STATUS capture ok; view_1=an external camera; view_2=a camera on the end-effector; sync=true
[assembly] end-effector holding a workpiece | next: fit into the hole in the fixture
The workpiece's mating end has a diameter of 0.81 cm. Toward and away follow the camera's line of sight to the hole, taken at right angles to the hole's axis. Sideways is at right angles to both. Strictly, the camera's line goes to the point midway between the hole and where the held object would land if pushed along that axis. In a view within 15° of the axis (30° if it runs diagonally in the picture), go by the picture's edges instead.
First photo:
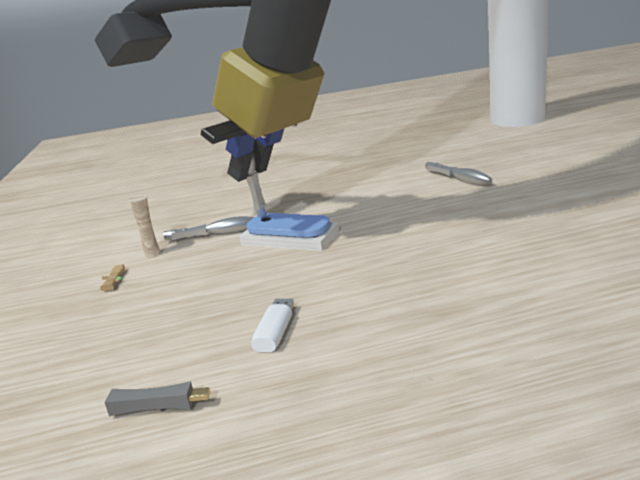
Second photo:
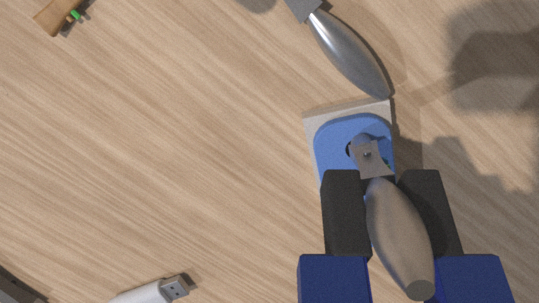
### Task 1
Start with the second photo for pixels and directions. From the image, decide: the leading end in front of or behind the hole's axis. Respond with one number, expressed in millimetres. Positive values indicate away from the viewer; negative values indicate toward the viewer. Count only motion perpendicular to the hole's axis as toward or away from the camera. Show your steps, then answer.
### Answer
The second photo: leading end at (360, 142), hole at (356, 148)
The first photo: leading end at (262, 215), hole at (266, 219)
Let g be the gap along the axis, d the offset away from the second photo's camera, and s the offset to the right in the second photo
s ≈ 2.5 mm
In the second photo it looks -1.6 mm out along the axis: 0.48 g + 0.88 d - 0.01 s = -1.6
In the first photo it looks 4.0 mm out along the axis: 0.94 g - 0.11 d + 0.33 s = 4.0
Solving: g = 3.0 mm, d = -3.4 mm
So: -3.4
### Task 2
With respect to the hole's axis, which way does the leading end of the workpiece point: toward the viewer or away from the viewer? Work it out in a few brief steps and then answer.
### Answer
If it were straight, the workpiece would be seen about 28° from end-on
It's seen about 23° from end-on
Its tail end leans 28 - 23 = 5° toward the viewer, so its leading end points away from the viewer
So: away
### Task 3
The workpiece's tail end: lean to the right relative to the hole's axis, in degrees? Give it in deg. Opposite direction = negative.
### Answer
-1
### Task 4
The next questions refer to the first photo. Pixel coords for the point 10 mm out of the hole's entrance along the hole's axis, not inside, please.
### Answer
(264, 208)
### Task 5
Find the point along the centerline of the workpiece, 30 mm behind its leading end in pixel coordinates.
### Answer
(253, 180)
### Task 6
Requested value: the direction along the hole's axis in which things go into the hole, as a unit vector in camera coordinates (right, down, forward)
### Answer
[0.12, 0.91, 0.40]
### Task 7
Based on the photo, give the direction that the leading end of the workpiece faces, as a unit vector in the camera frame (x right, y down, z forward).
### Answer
[0.20, 0.89, 0.40]
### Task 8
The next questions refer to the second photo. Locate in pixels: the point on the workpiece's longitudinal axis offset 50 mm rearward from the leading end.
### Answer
(388, 210)
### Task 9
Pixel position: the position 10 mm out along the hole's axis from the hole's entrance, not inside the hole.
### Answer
(361, 160)
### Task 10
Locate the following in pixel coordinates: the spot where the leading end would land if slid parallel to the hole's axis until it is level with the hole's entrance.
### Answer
(359, 139)
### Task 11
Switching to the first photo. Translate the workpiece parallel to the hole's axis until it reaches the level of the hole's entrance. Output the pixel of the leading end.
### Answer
(262, 218)
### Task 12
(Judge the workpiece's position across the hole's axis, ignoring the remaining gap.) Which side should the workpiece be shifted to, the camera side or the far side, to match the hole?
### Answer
The camera side, 3.5 mm.
